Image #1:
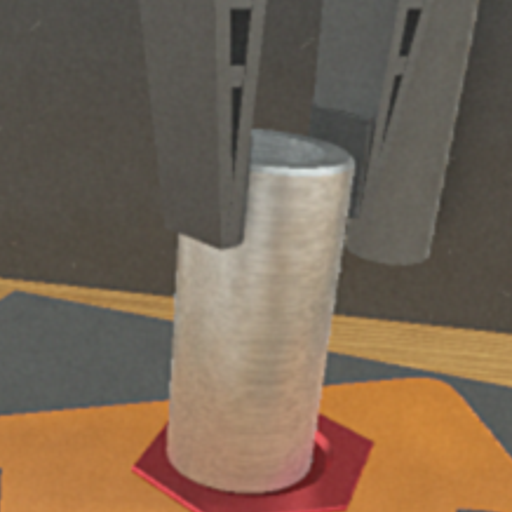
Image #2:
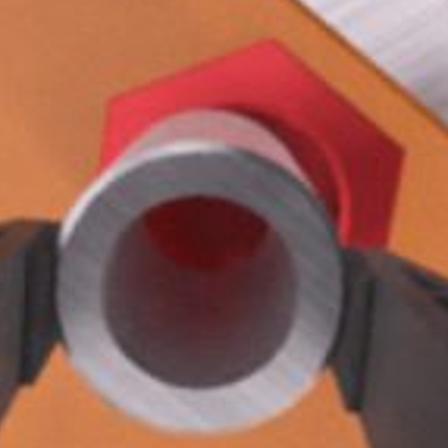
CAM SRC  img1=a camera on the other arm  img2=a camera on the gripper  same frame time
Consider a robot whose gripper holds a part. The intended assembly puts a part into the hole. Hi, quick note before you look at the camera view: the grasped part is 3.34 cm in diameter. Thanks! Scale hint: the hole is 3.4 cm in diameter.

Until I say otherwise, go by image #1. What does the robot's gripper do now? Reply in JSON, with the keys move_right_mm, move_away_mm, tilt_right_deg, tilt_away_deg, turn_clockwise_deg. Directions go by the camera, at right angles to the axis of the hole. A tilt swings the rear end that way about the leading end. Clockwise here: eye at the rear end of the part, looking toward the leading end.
{"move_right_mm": 3.9, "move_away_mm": 4.3, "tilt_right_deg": -5, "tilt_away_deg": -2, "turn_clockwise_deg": 0}
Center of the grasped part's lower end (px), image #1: (239, 453)
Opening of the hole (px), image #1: (255, 453)
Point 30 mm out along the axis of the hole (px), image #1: (257, 337)
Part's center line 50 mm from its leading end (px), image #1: (260, 242)
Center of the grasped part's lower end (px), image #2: (207, 209)
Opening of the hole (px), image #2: (242, 210)
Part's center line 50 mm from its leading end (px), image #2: (202, 262)
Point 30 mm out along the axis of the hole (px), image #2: (229, 229)
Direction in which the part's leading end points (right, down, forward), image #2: [-0.03, -0.18, 0.98]
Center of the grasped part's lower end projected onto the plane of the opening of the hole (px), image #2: (208, 207)
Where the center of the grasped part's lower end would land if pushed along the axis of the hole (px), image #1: (239, 462)
